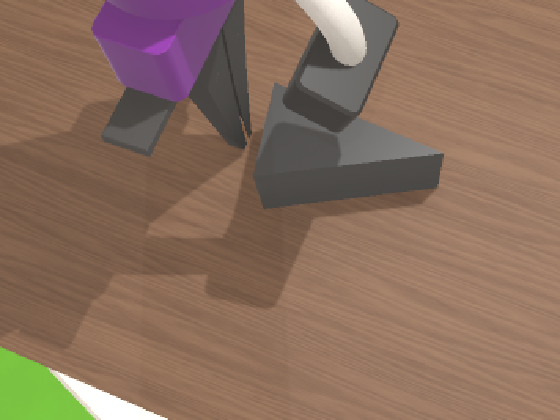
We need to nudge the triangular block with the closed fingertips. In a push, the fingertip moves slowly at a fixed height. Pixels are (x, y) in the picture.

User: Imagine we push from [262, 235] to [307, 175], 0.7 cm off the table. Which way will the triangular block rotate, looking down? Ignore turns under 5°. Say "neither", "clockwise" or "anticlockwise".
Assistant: clockwise
